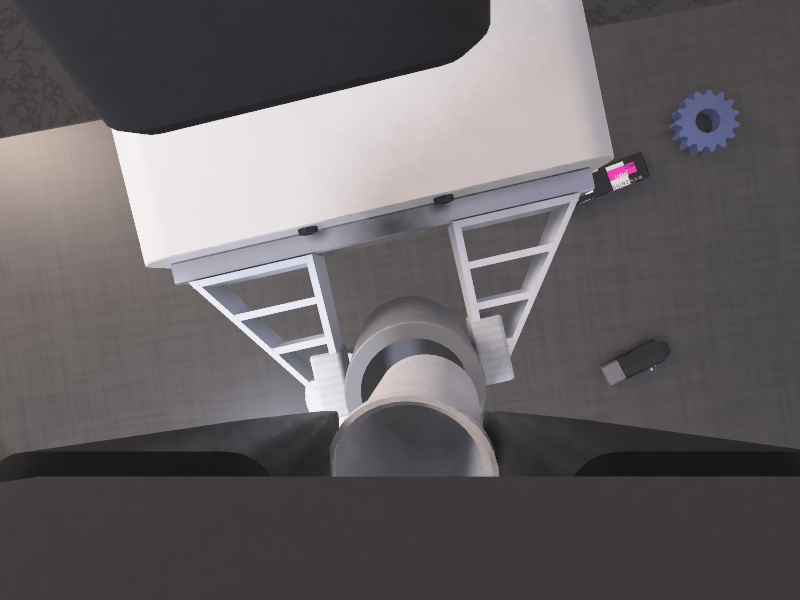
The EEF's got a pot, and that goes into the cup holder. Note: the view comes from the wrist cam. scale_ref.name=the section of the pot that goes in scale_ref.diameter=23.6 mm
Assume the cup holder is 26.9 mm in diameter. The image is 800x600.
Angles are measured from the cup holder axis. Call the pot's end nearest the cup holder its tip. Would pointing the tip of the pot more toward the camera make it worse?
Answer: Yes
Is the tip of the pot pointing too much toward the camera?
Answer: Yes
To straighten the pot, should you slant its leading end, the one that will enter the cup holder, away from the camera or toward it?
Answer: away
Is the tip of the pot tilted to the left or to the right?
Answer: The tip is tilted to the right.
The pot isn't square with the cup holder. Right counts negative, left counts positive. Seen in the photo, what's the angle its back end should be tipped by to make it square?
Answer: -8°
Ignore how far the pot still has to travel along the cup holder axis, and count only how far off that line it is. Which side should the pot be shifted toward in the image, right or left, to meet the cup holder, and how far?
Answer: Left, 2.4 mm
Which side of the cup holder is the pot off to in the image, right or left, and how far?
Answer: Right, 2.4 mm
